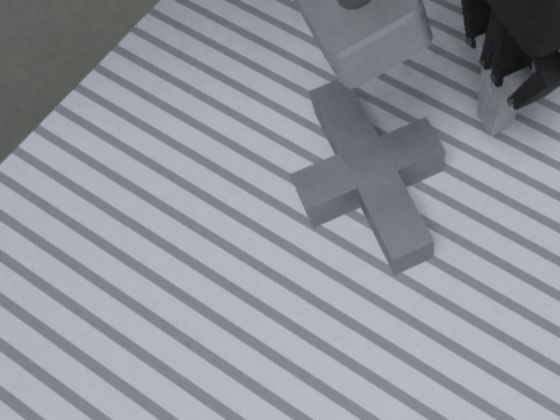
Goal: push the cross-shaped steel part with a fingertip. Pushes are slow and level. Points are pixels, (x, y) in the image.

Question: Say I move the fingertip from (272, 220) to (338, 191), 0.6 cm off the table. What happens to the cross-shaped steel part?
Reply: It slides along with almost no turn.
